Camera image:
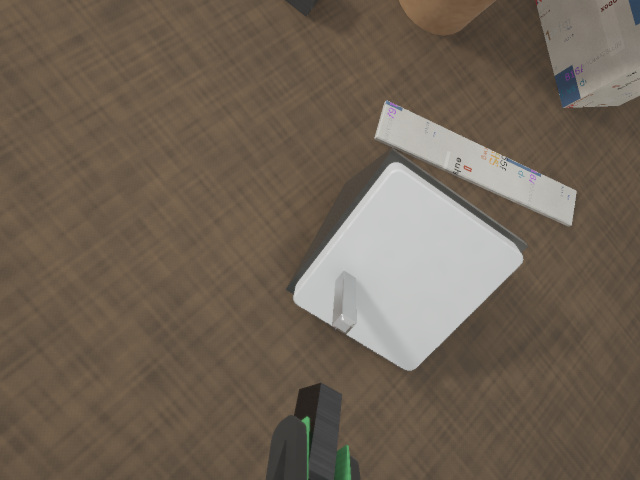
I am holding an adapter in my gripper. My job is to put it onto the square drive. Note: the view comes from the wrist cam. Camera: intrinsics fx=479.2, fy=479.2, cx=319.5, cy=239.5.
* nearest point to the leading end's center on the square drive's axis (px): [342, 378]
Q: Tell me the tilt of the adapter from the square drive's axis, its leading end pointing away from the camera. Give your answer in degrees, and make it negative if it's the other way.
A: -3
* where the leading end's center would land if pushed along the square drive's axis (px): [325, 346]
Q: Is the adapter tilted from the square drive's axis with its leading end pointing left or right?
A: right
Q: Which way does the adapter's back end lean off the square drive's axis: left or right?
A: left
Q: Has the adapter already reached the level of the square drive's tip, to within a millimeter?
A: no
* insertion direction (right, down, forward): [0.07, -0.43, 0.90]
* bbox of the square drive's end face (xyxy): [333, 318, 354, 335]
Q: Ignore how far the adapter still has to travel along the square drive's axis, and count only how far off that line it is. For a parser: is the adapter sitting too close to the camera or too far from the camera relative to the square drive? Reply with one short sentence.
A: It is too far from the camera.
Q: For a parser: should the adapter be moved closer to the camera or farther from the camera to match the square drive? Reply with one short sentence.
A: It should be moved closer to the camera.
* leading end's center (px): [320, 399]
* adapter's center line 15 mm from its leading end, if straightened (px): [316, 439]
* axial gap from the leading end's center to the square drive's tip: 26.1 mm
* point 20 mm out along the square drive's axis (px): [342, 365]
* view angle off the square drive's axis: 36°
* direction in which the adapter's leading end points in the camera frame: [0.11, -0.48, 0.87]
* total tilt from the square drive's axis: 4°
